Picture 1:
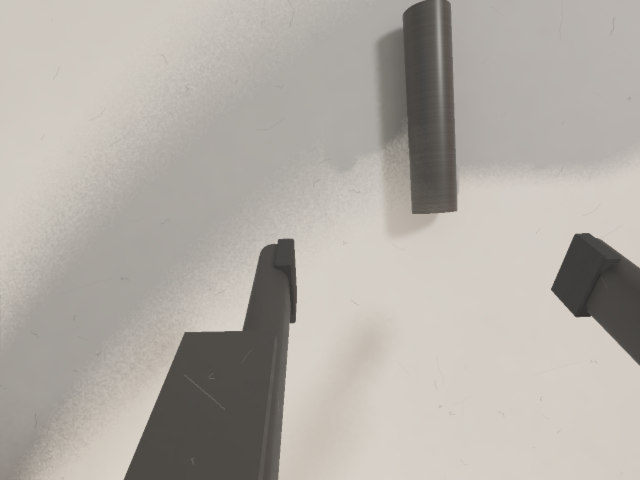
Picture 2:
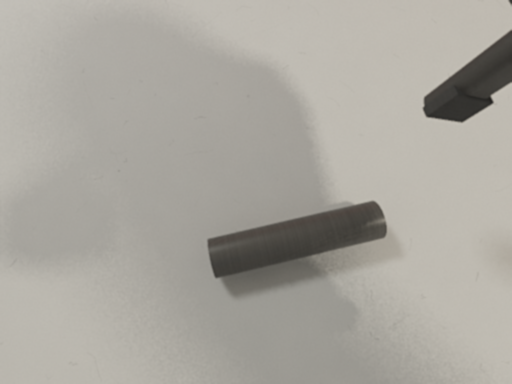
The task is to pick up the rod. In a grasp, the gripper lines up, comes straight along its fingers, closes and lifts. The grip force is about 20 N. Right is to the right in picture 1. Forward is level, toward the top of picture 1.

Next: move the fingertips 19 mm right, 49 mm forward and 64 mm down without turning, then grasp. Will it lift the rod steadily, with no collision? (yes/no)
yes

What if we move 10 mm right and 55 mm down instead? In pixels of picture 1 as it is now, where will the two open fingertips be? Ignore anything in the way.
(321, 247) and (505, 243)

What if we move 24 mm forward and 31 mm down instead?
(299, 199) and (515, 195)

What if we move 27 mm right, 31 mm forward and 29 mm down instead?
(363, 183) and (582, 180)

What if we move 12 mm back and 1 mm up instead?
(296, 302) and (559, 296)

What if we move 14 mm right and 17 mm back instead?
(334, 313) and (595, 308)

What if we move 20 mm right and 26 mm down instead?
(345, 256) and (564, 251)

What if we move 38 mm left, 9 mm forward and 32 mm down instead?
(212, 233) and (425, 229)

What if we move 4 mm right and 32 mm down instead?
(307, 255) and (518, 251)
